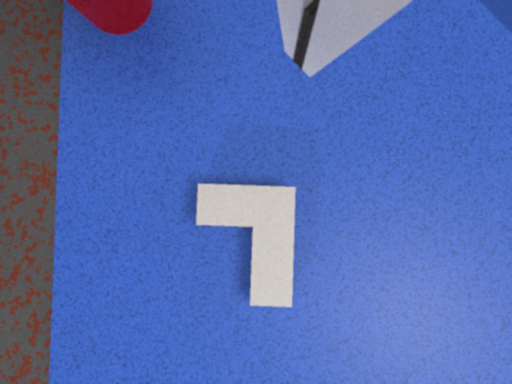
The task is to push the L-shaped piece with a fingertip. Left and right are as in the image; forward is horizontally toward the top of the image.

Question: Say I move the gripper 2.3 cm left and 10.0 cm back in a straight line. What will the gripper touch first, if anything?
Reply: Nothing
